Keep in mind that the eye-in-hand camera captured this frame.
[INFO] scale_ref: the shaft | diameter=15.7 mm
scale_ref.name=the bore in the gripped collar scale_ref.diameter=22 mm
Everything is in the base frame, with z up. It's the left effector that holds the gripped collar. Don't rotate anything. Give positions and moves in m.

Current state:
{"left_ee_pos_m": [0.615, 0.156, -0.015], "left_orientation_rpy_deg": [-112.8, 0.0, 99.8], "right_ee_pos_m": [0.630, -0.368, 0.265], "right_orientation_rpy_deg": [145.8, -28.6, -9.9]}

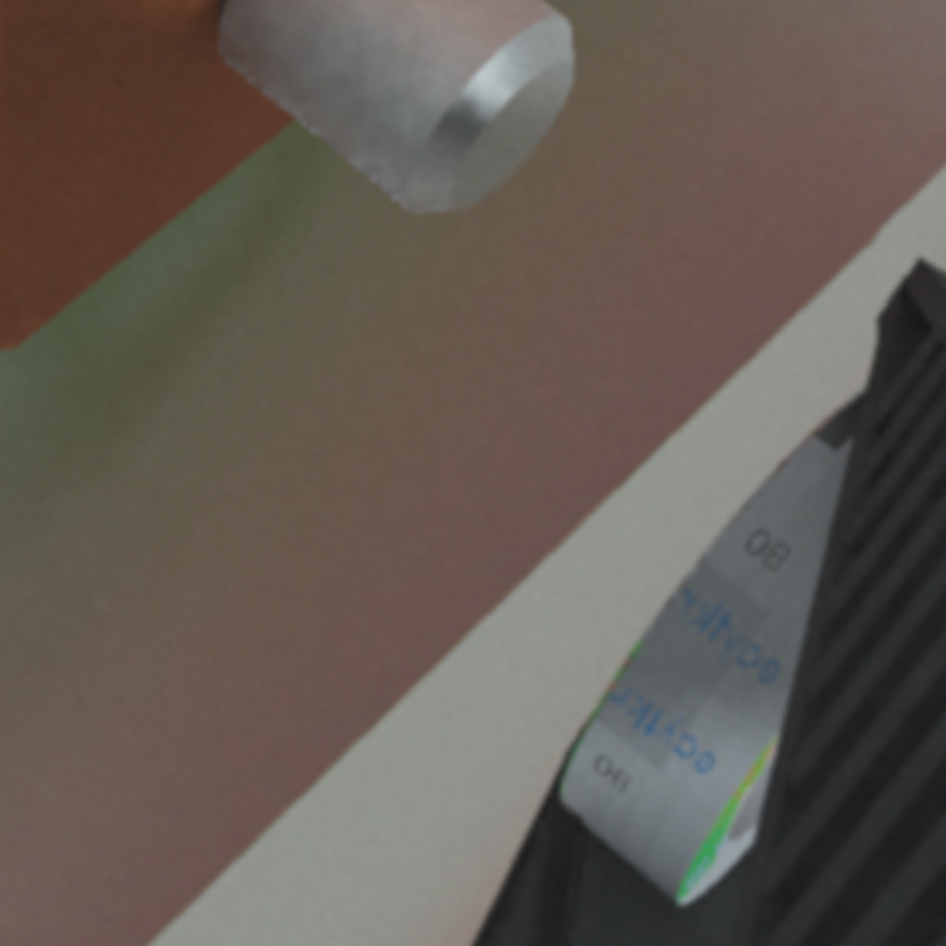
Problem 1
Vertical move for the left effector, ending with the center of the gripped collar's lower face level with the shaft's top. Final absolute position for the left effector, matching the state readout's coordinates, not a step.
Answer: [0.615, 0.156, -0.045]

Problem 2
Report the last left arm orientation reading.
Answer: [-112.8, 0.0, 99.8]

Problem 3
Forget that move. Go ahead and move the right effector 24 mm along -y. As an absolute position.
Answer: [0.630, -0.392, 0.265]
